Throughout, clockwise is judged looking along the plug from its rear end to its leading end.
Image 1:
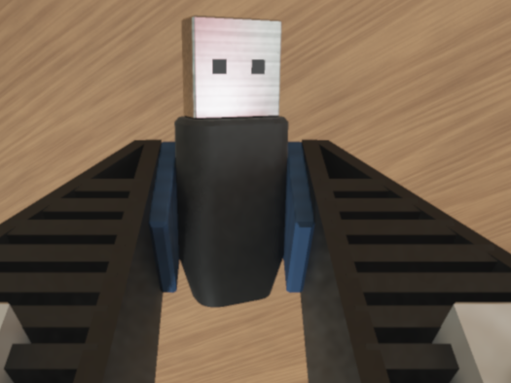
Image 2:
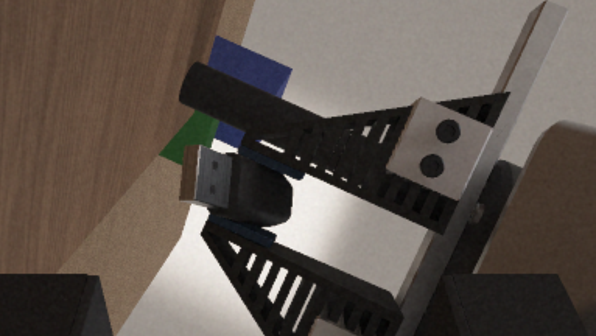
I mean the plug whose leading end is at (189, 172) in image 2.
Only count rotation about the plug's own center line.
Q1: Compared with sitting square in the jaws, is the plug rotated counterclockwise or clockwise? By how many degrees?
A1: clockwise, 24 degrees

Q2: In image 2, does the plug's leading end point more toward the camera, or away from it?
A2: toward

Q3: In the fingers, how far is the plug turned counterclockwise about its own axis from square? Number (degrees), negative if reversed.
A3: -24
